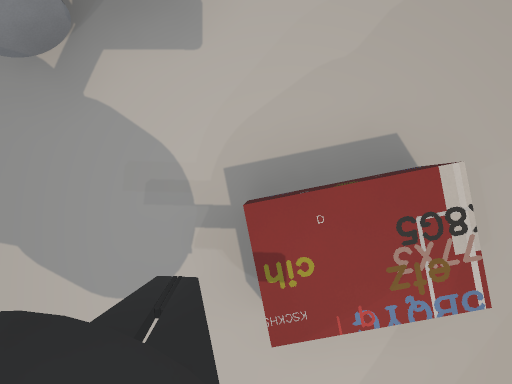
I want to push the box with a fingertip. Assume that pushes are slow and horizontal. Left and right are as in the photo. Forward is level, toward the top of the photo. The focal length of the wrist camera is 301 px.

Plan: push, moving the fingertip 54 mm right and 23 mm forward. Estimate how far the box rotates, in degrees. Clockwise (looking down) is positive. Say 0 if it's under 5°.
11
